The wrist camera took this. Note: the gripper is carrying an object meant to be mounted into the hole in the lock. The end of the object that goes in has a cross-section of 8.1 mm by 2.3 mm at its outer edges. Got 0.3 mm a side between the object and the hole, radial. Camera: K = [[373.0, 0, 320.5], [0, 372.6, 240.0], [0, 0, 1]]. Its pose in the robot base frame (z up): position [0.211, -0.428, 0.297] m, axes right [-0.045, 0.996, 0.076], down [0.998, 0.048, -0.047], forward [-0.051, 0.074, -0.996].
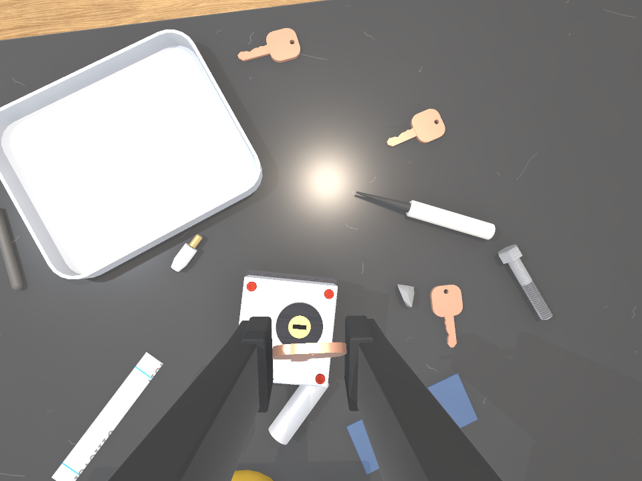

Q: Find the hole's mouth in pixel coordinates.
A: [299, 327]
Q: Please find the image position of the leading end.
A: [299, 358]
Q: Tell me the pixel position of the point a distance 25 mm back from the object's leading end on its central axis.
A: [304, 354]
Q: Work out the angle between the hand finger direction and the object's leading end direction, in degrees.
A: 34.3
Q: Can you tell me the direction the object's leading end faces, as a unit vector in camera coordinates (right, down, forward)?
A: [-0.14, 0.36, 0.92]
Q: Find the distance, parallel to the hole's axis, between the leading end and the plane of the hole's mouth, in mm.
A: Can't tell exactly when looking along the axis: about 61 to 86 mm. A look from the side would settle it.
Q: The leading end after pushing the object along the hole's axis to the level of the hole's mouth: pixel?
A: [297, 330]
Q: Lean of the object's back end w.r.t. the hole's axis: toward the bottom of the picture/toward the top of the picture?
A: Up
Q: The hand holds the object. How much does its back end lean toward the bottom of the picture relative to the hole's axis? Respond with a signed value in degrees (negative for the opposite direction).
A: -18.6
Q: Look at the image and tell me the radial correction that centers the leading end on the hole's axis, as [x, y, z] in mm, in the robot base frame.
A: [-2.3, 1.2, 0.0]
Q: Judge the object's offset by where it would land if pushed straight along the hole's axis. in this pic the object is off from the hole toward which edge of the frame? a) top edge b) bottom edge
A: b
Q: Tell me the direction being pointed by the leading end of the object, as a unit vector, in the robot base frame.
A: [0.32, -0.05, -0.95]
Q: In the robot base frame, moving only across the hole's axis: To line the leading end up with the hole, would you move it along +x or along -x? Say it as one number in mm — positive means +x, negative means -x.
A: -2.3
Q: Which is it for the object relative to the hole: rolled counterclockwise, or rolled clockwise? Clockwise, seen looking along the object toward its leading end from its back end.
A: Counterclockwise
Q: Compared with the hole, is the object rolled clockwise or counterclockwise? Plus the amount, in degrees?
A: 6.9° counterclockwise
